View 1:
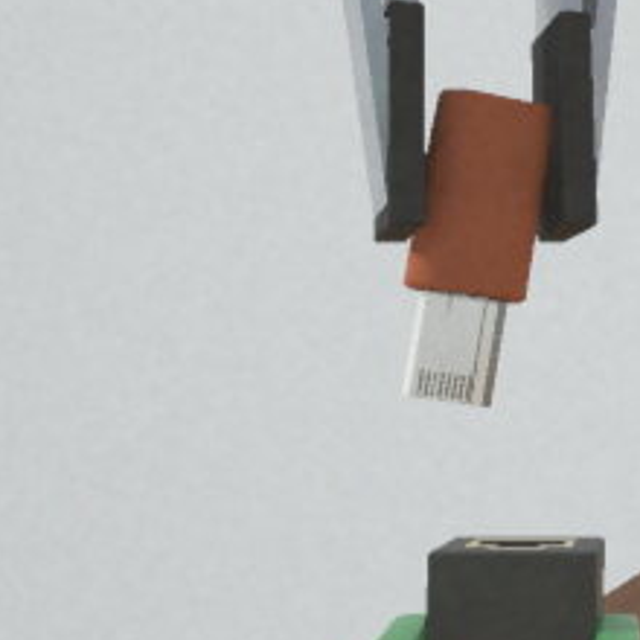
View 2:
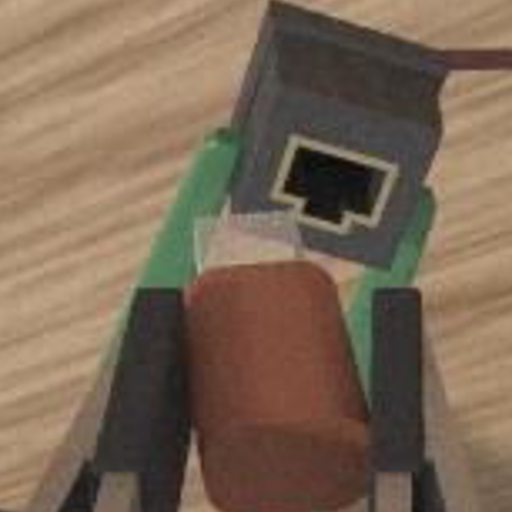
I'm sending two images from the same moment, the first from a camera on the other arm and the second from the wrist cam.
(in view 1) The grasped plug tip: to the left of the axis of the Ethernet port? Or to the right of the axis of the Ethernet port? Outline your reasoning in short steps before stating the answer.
Tip at [445, 401], Ethernet port at [521, 543]
Gap along the axis ≈ 19.2 mm
Pushed straight in, it lands at [439, 544]
Its miss has a component of 82.1 px to the left
Scale that way ≈ 7.32 px/mm
Offset = 82.1 / 7.32 = 11.2 mm
Final answer: Left

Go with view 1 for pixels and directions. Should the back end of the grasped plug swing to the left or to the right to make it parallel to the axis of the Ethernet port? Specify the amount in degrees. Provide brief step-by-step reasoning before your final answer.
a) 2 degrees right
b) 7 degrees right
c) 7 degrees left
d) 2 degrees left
Tip at [445, 401]
30 mm back along its center line: [481, 193]
If it were straight, that would be at [454, 191]
The difference has a component of 26.5 px to the right
At about 6.93 px/mm, that's 26.5 / 6.93 = 3.8 mm
Its back end leans asin(3.8 / 30) = 7° that way, so its tip points to the left
Final answer: c

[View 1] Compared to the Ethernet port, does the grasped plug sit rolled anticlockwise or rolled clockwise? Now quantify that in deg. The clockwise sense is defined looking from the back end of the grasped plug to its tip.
19 degrees anticlockwise
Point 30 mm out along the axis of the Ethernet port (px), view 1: [528, 325]
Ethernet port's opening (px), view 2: [334, 181]
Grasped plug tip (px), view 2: [244, 237]
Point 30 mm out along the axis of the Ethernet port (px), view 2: [340, 304]
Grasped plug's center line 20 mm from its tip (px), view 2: [263, 333]
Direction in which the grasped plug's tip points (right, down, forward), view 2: [-0.17, -0.59, 0.79]
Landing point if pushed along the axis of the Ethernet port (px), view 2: [247, 162]

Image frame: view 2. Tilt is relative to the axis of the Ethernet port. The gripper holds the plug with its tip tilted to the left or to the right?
The tip is tilted to the left.
